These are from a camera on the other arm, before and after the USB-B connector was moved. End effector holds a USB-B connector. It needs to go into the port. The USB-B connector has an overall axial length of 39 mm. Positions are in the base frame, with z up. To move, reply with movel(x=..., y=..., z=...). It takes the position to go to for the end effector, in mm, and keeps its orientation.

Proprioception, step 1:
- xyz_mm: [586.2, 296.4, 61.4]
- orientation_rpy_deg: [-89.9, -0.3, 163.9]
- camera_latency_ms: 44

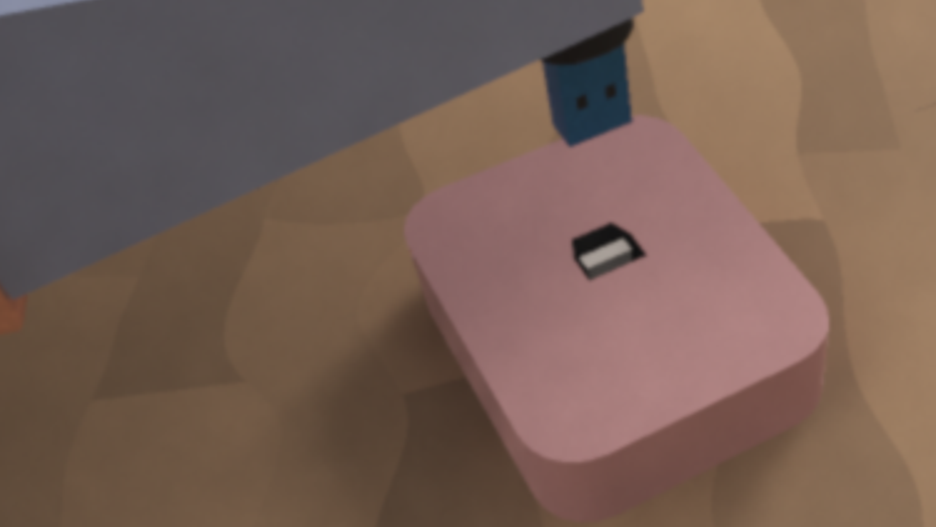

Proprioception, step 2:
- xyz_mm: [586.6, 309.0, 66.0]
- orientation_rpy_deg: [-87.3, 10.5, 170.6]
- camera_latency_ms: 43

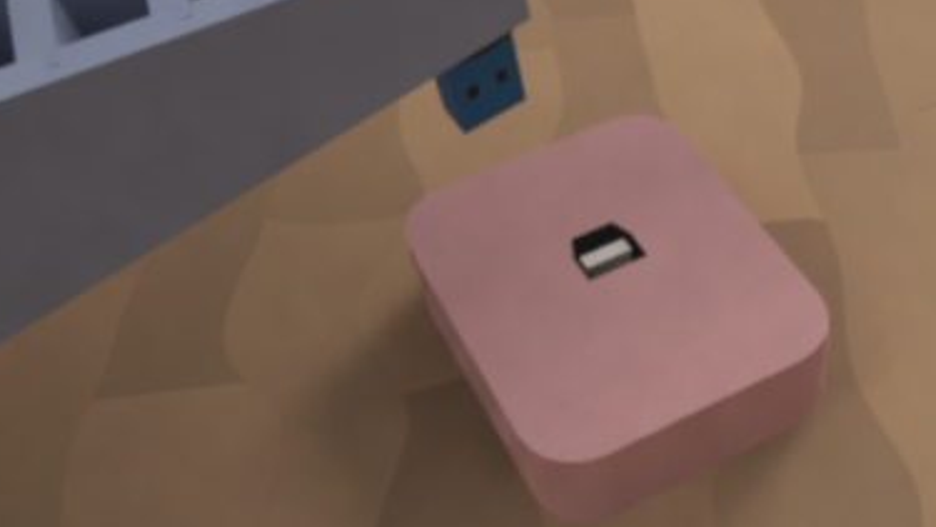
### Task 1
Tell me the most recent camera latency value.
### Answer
43 ms

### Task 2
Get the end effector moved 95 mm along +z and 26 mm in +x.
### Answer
movel(x=612.6, y=309.0, z=161.0)
